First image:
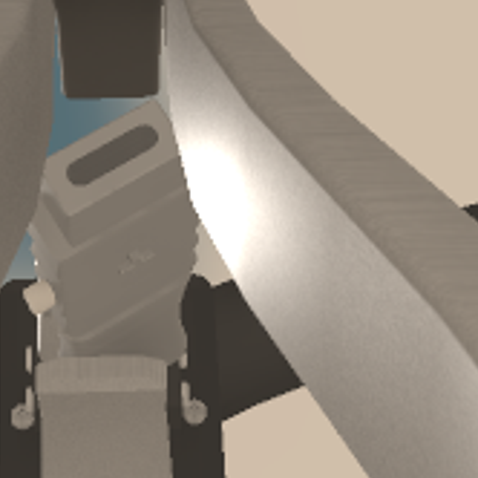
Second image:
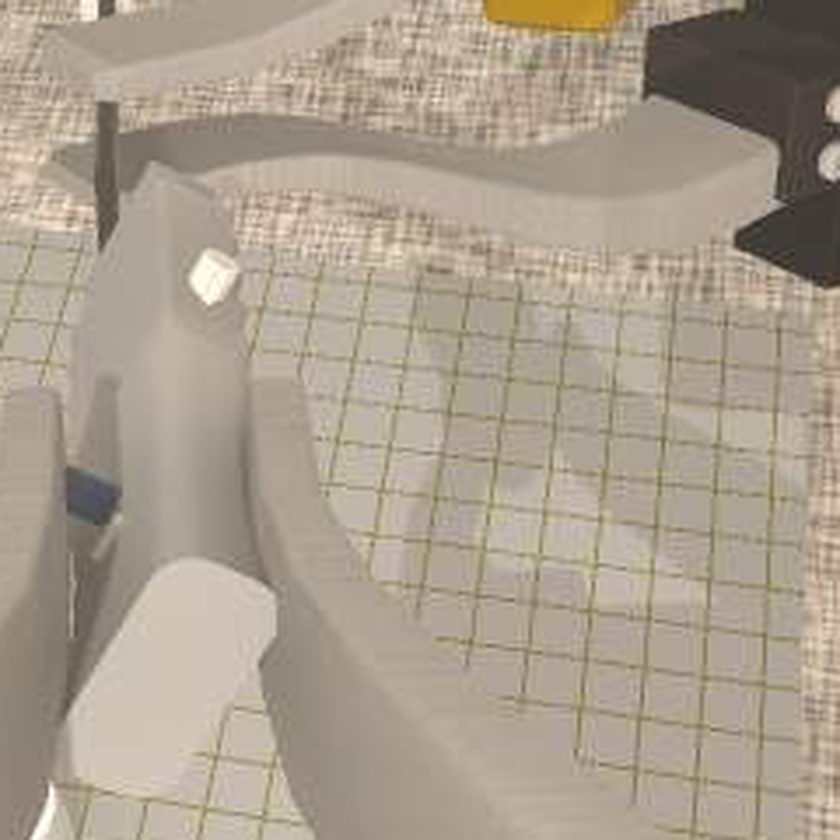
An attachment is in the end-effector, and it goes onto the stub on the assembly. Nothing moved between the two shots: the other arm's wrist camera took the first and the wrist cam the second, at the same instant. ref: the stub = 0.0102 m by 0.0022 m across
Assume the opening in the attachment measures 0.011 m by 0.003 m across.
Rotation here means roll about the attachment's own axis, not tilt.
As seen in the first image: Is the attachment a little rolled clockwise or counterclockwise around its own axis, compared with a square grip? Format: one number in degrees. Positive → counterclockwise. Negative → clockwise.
29.2

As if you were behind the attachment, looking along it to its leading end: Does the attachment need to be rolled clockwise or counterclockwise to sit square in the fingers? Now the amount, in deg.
29.2° counterclockwise

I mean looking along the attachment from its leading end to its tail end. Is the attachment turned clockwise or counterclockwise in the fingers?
counterclockwise
